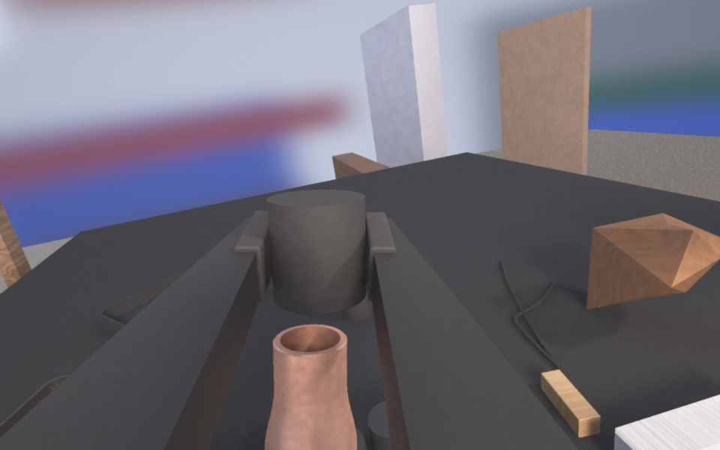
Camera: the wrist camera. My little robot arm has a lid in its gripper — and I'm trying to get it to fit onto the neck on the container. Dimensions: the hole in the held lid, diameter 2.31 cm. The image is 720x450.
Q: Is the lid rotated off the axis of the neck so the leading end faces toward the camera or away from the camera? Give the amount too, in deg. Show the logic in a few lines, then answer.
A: Leading end at (320, 294)
20 mm back along its center line: (317, 227)
If it were straight, that would be at (320, 226)
The difference has a component of 0.9 px toward the camera
At about 0.56 px/mm, that's 0.9 / 0.56 = 1.6 mm
Its rear end leans asin(1.6 / 20) = 5° that way, so its leading end points away from the camera
Answer: 5° away
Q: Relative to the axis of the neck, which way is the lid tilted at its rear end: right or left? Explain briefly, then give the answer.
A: Leading end at (320, 294)
20 mm back along its center line: (317, 227)
If it were straight, that would be at (320, 226)
The difference has a component of 2.4 px left
At about 3.56 px/mm, that's 2.4 / 3.56 = 0.7 mm
Its rear end leans asin(0.7 / 20) = 2° that way, so its leading end points right
Answer: left
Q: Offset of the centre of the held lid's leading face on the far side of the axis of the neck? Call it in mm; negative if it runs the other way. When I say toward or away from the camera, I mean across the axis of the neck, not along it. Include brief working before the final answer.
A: Leading end at (320, 294), neck at (310, 338)
Gap along the axis ≈ 12.7 mm
Pushed straight on, it lands at (320, 335)
Its miss has a component of 2.3 px away from the camera
Scale that way ≈ 1.44 px/mm
Offset = 2.3 / 1.44 = 1.6 mm
Answer: 1.6
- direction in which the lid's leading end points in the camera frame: [0.01, 0.97, 0.24]
